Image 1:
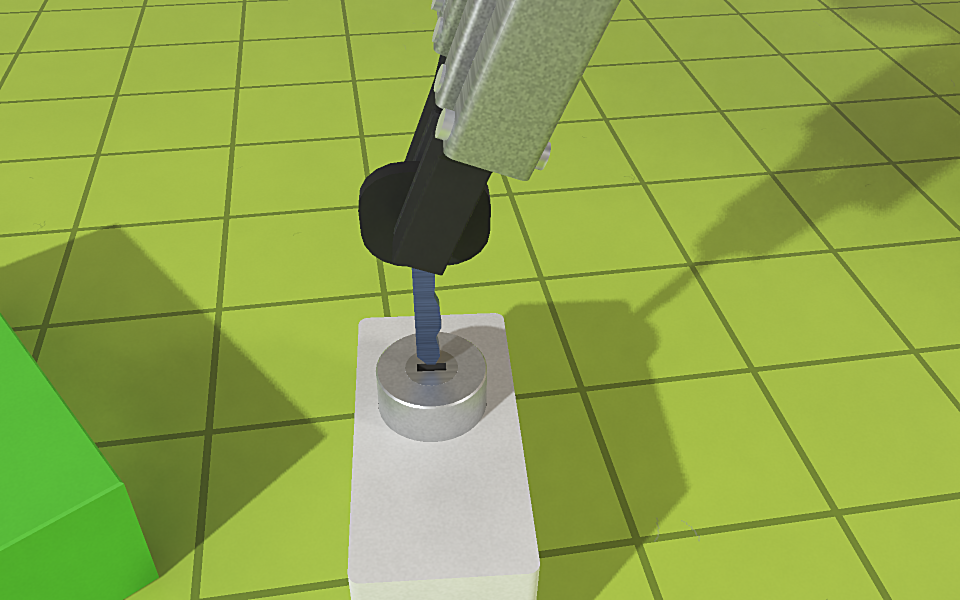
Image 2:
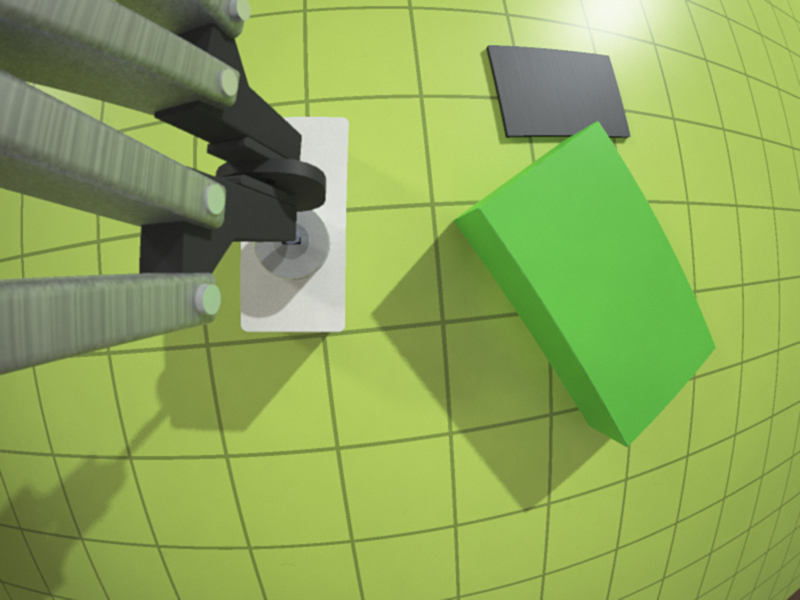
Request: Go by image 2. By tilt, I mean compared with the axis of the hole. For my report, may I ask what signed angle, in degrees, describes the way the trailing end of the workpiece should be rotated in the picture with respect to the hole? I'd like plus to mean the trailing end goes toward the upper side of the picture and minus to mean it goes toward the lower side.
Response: -10°
